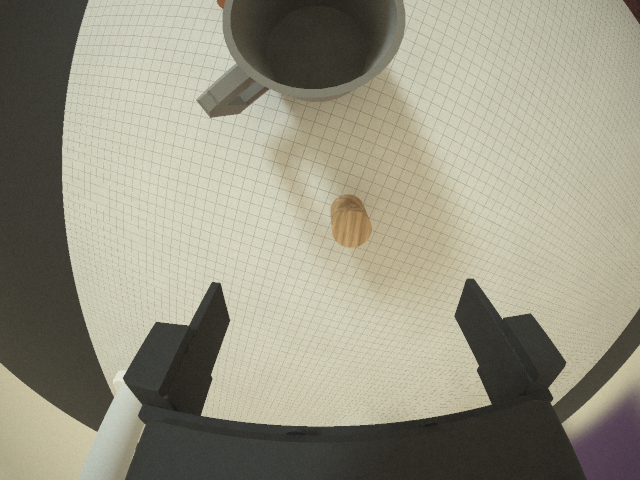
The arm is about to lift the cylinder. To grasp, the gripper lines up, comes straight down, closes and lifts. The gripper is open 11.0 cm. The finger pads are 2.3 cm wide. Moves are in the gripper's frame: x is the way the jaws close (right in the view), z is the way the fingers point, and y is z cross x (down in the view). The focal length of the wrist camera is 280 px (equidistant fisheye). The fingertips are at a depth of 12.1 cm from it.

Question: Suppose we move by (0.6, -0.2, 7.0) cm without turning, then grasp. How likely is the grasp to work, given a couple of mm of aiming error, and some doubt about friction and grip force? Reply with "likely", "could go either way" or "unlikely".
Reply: could go either way
